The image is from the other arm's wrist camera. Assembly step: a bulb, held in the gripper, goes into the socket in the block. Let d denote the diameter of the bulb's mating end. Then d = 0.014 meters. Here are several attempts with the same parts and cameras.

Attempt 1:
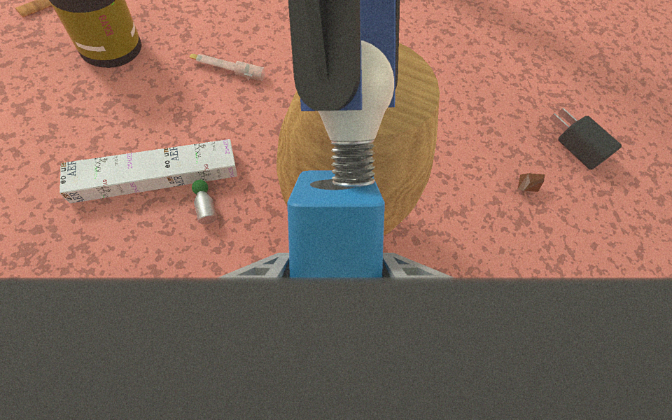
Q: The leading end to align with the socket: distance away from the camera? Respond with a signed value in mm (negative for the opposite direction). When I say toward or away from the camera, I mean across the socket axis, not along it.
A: 0.9
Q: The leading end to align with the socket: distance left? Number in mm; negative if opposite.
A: 6.3
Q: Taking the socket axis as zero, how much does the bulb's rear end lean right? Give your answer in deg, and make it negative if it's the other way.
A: -1.9
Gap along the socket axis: 0.6 mm

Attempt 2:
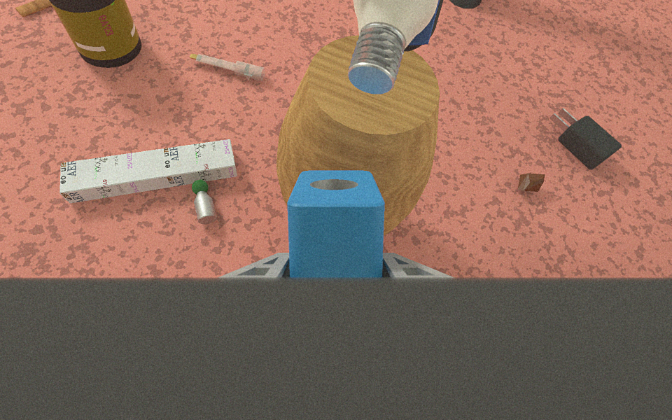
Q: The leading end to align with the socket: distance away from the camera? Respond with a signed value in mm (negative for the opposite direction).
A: 7.2
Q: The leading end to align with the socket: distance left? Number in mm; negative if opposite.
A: 10.6
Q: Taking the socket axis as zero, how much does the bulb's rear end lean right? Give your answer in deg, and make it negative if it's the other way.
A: 14.9
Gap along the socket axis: 31.5 mm

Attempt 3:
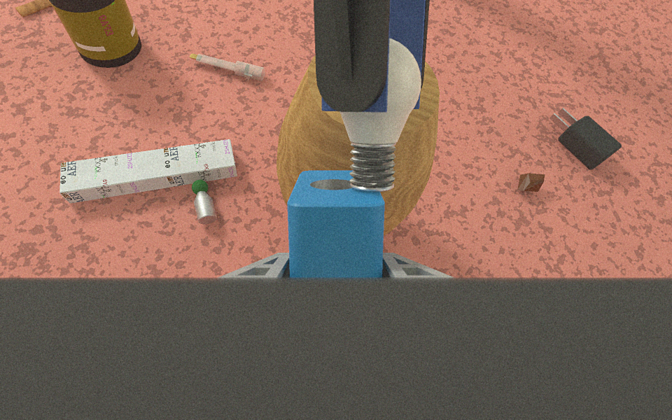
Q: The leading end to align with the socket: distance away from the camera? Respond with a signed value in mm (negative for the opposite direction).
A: 5.7
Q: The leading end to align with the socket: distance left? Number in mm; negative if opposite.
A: 11.9
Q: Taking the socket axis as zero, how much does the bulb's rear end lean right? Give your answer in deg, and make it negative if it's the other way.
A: 0.5
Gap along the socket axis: 0.6 mm

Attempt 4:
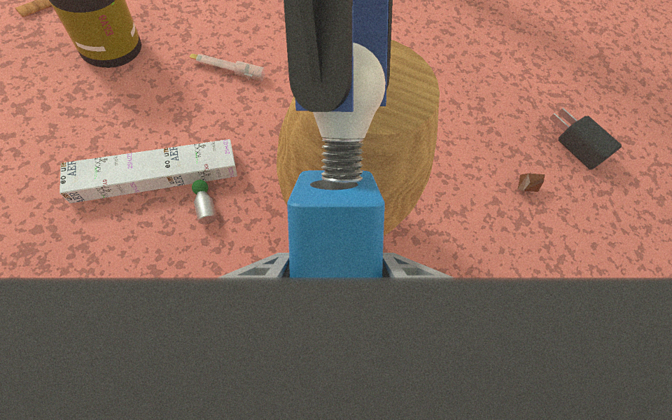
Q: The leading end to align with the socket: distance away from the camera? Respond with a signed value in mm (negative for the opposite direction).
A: -4.0
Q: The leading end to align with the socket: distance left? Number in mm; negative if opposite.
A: 2.6
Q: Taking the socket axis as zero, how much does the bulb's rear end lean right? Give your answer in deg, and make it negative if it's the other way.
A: 1.4
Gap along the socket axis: 0.7 mm

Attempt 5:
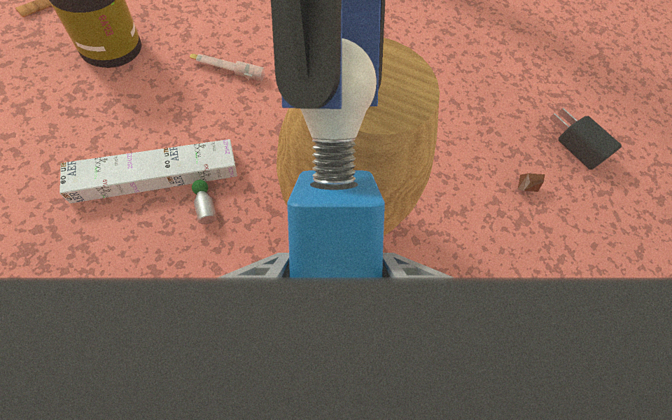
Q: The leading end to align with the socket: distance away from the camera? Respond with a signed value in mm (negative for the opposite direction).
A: 0.0
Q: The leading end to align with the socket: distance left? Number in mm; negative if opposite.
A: 0.0
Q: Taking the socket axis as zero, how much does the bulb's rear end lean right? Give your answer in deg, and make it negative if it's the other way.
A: 0.0
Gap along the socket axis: 1.2 mm

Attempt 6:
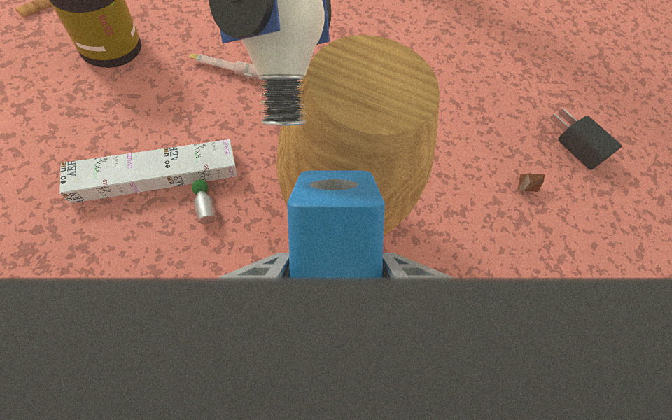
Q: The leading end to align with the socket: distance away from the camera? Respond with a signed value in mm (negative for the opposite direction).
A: 1.0
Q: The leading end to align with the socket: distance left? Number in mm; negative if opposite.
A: -15.3
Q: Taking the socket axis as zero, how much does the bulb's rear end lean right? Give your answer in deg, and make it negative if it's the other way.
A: -0.2
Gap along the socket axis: 19.2 mm

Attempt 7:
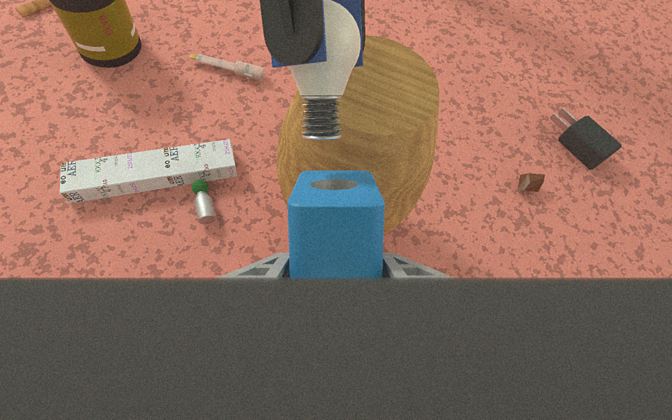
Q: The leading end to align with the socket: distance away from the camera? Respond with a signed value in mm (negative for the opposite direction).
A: -11.7
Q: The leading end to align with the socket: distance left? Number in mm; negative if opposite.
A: -3.9
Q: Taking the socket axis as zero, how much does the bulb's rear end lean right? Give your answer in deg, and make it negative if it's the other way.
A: 0.0
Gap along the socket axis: 13.6 mm
